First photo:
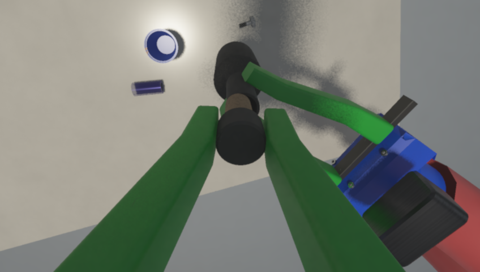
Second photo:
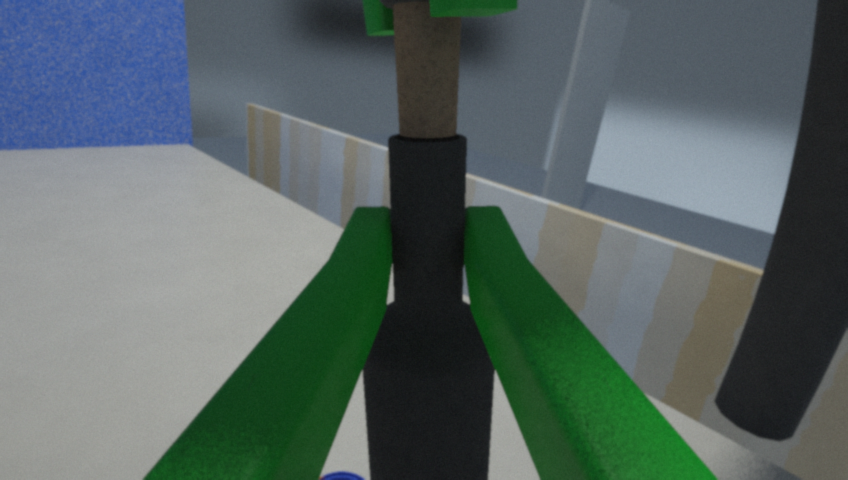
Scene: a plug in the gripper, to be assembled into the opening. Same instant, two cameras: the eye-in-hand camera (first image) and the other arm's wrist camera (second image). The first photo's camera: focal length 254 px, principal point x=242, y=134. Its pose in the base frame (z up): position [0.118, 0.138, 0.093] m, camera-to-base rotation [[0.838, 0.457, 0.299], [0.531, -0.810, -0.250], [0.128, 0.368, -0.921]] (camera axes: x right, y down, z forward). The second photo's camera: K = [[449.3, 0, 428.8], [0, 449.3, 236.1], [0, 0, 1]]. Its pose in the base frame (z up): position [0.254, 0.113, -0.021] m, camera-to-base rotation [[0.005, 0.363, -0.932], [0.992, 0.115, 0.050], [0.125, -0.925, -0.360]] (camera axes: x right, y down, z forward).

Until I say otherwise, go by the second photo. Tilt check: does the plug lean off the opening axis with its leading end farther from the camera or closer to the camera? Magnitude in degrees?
1° closer
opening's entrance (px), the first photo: x=243, y=108
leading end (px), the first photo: x=238, y=105
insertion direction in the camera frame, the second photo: [0.00, 0.93, 0.37]
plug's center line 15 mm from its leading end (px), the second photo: x=427, y=63
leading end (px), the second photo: x=427, y=133
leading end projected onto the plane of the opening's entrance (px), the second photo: x=427, y=134
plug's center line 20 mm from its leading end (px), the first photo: x=239, y=121
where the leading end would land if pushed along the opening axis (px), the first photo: x=238, y=105

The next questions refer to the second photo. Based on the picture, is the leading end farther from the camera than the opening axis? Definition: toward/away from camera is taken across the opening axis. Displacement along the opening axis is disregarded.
yes

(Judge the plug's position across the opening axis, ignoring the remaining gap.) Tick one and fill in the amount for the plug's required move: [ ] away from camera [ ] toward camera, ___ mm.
Toward camera, 3.4 mm
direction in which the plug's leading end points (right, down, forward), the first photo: [-0.05, -0.47, 0.88]
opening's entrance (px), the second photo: x=427, y=137
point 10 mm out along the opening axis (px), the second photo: x=427, y=90

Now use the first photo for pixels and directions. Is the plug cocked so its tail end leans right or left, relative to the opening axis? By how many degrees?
1° left
